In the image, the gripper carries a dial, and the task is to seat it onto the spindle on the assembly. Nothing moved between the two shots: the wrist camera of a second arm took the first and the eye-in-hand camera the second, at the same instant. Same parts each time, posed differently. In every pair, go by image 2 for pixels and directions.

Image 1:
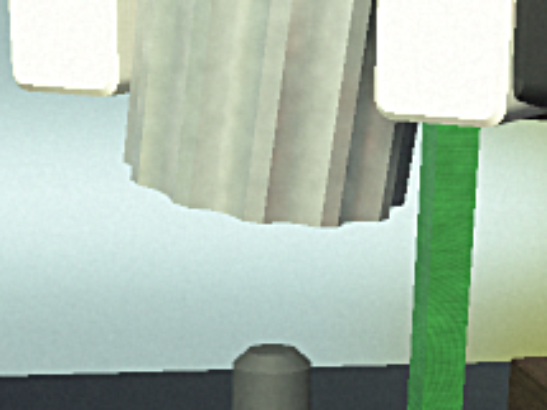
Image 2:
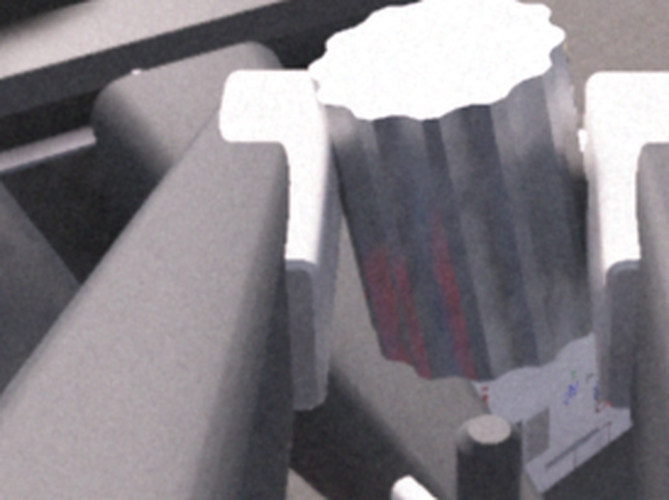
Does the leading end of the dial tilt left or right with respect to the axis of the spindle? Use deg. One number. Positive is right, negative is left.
10
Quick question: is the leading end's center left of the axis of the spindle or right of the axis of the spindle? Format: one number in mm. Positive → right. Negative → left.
-0.1
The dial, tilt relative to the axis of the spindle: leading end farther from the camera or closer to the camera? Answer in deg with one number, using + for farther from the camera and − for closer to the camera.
-2
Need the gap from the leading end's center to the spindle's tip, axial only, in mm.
11.4

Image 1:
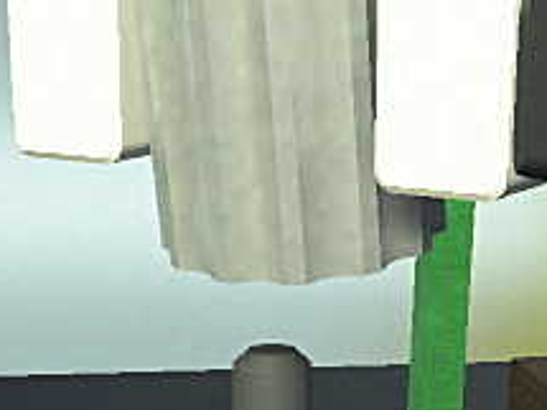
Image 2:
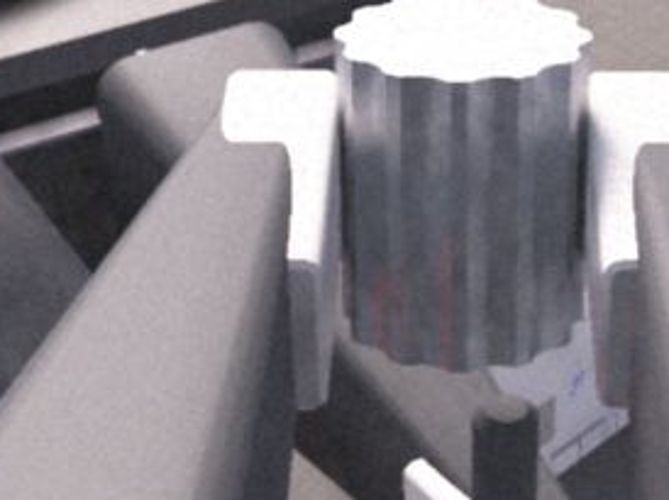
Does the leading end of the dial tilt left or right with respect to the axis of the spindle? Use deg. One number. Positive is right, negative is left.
0
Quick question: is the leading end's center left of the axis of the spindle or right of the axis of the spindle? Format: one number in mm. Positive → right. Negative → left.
-3.4
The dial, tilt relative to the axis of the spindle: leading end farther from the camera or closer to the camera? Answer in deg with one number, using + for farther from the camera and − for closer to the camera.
-9
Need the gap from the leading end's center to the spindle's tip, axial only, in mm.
8.2

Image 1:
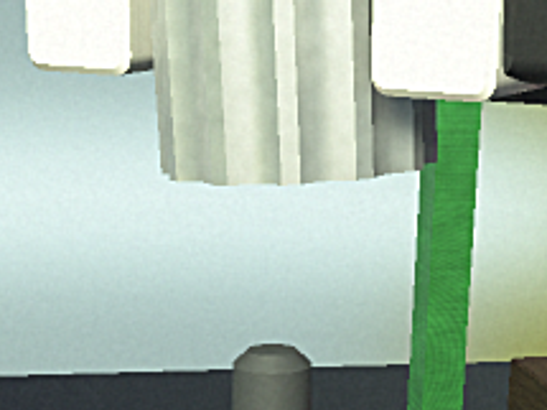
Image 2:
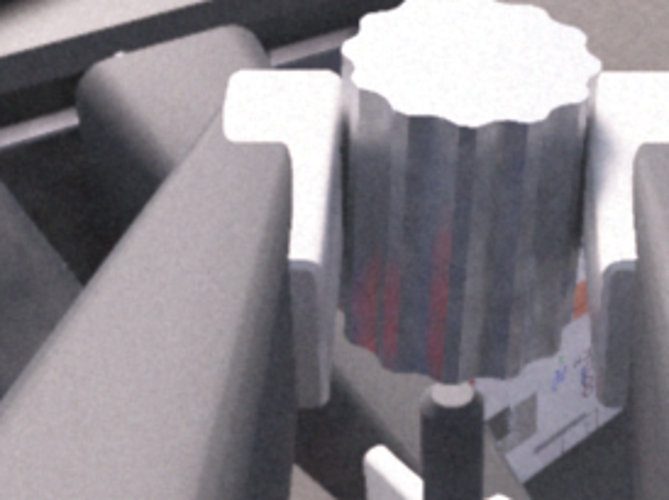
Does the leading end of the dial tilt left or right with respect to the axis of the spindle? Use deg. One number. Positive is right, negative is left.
-3
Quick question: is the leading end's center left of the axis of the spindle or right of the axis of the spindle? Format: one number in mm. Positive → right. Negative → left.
0.1
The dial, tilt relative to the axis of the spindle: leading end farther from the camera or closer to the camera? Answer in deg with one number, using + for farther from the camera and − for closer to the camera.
0
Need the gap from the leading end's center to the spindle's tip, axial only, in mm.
11.6

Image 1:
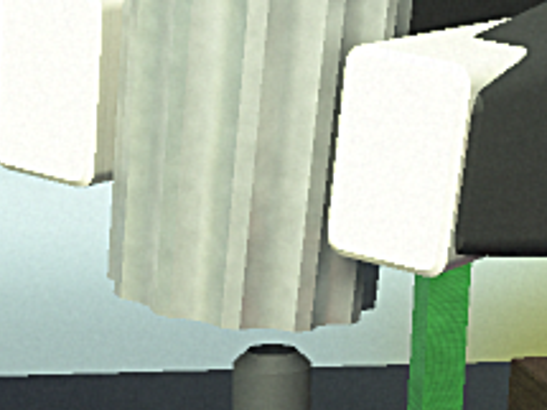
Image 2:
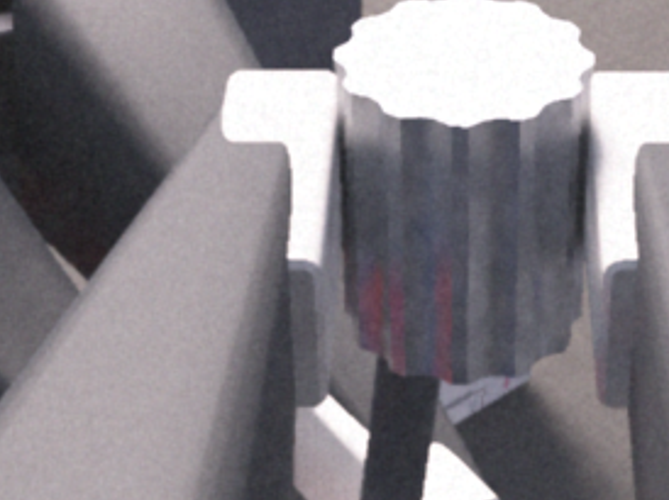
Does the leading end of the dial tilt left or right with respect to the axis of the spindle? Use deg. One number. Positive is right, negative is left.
7
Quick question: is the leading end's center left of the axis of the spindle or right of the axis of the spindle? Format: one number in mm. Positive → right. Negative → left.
3.6
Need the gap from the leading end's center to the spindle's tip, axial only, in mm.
3.3
